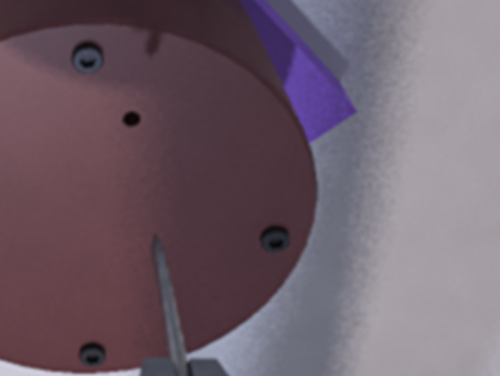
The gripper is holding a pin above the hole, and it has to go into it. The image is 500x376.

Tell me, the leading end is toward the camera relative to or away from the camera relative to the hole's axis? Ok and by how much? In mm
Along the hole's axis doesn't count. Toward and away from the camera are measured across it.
Toward, 0.5 mm
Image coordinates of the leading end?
(154, 233)
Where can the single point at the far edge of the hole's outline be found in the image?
(133, 126)
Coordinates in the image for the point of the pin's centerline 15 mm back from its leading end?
(168, 307)
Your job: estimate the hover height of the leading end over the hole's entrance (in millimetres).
31.6 mm
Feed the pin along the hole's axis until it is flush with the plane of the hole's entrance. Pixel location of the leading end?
(131, 116)
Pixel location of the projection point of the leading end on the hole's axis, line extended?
(154, 236)
